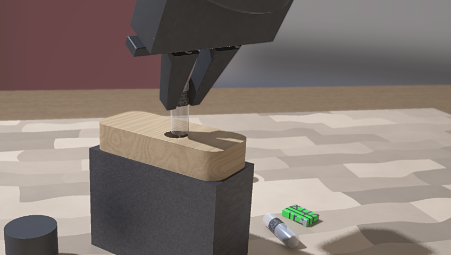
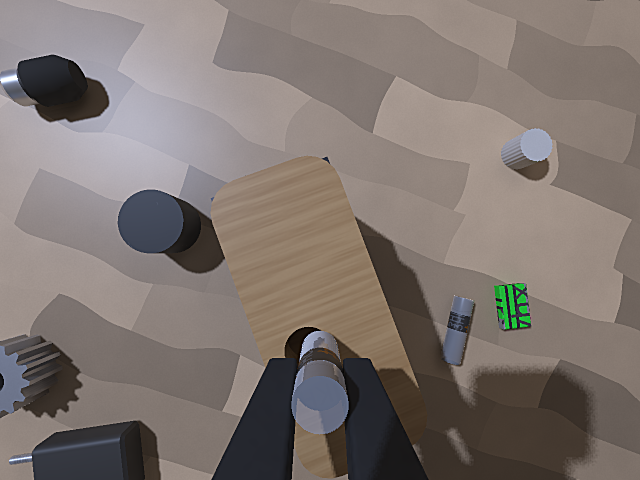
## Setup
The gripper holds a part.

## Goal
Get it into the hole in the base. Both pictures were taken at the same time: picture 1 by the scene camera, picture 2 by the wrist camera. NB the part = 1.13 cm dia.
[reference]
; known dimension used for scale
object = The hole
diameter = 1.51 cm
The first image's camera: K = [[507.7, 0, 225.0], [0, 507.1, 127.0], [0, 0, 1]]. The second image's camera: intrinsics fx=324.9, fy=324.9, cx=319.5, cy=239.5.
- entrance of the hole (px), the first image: (176, 134)
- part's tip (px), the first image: (180, 132)
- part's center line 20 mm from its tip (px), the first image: (179, 102)
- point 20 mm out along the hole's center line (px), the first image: (176, 104)
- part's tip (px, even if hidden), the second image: (320, 348)
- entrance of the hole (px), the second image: (308, 350)
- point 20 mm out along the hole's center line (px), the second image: (309, 374)
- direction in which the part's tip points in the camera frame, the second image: [0.00, 0.04, 1.00]
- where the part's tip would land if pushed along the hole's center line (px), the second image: (319, 347)
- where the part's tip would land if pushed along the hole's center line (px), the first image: (180, 133)
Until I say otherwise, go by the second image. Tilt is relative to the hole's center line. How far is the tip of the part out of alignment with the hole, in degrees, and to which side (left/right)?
3 degrees, right
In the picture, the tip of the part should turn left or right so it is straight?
left
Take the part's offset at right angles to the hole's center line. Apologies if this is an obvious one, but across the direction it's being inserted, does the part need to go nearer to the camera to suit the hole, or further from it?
further
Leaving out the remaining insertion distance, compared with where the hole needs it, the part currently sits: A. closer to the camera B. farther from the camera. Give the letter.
A
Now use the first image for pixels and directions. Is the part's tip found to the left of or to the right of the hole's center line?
right
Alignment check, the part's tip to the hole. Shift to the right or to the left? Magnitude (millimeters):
left, 2.5 mm
